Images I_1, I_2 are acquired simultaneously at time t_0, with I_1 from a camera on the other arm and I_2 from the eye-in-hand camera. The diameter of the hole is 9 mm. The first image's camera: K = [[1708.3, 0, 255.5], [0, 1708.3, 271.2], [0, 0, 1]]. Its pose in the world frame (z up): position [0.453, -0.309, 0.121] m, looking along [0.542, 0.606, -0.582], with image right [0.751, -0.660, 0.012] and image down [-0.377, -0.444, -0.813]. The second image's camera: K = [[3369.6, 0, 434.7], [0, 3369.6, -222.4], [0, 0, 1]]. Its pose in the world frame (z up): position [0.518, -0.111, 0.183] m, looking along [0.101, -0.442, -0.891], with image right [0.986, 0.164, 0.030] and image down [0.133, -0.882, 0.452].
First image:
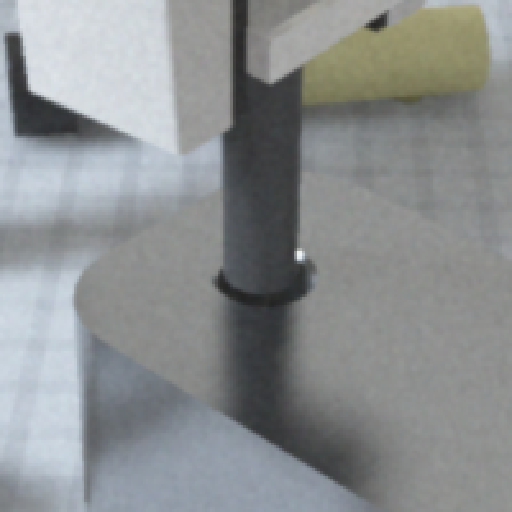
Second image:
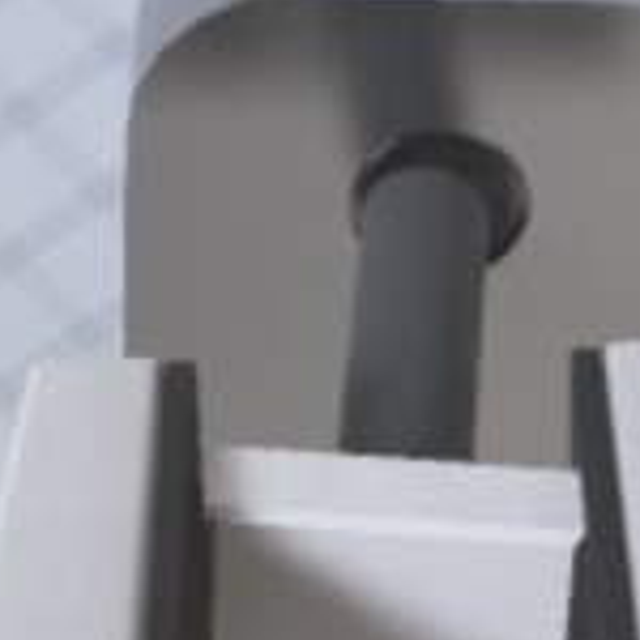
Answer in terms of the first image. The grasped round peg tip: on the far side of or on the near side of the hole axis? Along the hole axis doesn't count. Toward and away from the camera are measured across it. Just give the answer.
Near side
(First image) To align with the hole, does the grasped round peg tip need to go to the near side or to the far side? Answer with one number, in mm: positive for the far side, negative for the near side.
1
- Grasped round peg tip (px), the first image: (260, 274)
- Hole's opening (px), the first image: (264, 274)
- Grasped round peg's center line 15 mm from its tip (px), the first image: (261, 145)
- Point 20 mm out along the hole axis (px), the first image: (268, 86)
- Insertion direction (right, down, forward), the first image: [-0.01, 0.81, 0.58]
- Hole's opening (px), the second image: (439, 205)
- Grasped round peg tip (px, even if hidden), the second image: (426, 211)
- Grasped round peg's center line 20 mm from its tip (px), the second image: (404, 457)
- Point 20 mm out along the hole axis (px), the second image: (452, 433)
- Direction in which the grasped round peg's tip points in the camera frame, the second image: [0.05, -0.50, 0.86]
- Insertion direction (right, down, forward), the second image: [-0.03, -0.45, 0.89]
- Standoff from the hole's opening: 0 mm
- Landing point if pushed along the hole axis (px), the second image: (426, 206)
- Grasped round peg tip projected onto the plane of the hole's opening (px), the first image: (260, 278)
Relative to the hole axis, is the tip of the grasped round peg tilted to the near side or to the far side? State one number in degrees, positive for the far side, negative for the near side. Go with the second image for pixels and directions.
-3
